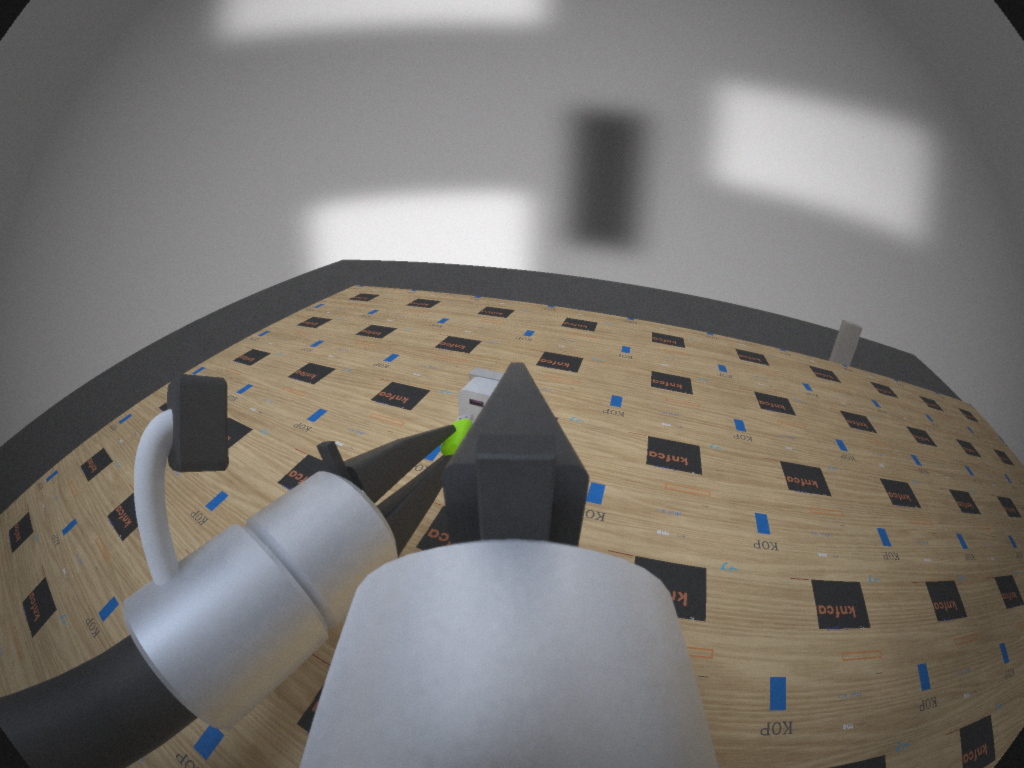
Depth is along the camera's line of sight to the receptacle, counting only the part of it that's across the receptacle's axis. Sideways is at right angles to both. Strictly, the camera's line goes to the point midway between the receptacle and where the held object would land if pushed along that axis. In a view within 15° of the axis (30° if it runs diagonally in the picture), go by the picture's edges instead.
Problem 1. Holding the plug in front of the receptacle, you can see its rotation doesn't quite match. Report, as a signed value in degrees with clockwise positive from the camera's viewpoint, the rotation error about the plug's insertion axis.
-23 degrees
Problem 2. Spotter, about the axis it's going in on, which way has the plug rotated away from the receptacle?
Counterclockwise
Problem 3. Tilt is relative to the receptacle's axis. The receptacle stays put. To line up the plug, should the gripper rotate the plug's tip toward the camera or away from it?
Rotate the tip 12° toward the camera.
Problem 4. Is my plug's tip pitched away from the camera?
Yes.
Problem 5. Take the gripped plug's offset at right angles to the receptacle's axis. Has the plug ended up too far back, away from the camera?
No
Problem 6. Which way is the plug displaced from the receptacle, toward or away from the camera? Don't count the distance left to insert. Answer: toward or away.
toward
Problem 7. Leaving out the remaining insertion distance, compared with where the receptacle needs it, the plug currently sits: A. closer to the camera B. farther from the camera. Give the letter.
A
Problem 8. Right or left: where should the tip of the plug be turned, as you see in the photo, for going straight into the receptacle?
right
